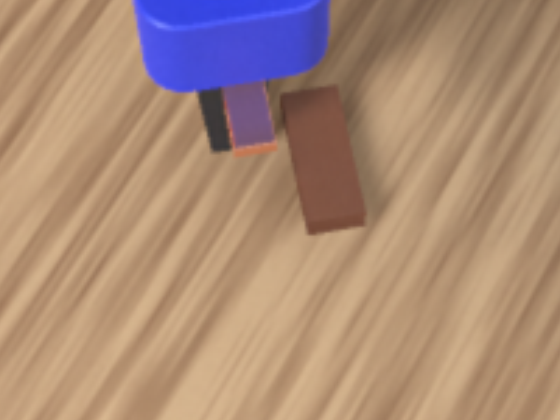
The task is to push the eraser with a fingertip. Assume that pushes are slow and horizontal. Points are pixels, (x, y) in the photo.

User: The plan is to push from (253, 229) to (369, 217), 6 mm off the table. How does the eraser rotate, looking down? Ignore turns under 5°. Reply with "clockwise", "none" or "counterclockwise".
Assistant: counterclockwise
